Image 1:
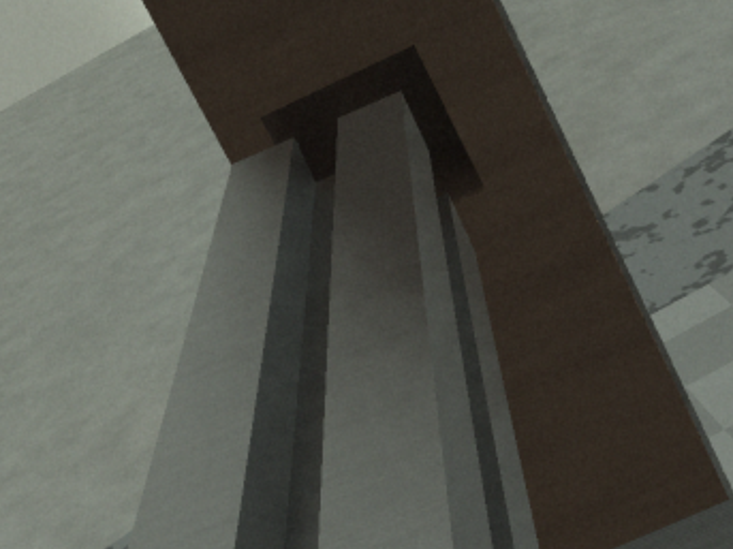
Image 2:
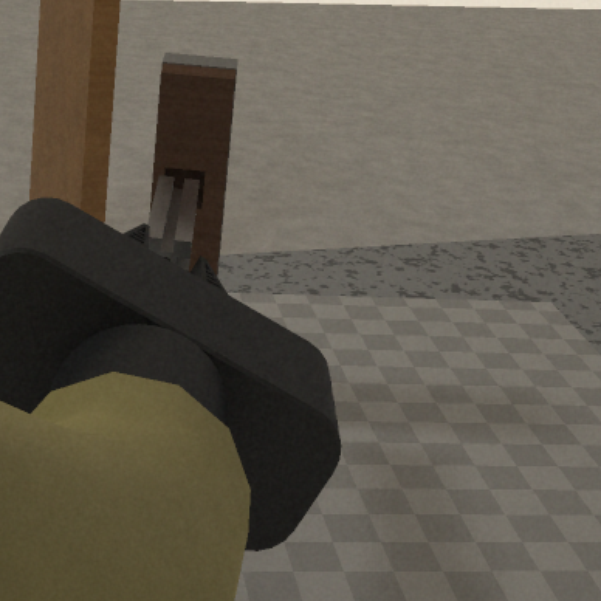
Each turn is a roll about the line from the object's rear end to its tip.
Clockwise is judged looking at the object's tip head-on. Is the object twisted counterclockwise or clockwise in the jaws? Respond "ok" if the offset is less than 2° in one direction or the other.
clockwise
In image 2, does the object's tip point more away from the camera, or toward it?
away
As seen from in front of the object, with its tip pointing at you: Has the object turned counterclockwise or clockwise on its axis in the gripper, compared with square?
clockwise
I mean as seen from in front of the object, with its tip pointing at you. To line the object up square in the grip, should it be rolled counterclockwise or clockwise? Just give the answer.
counterclockwise
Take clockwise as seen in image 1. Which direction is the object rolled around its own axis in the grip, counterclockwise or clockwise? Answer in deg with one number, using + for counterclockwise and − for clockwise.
24
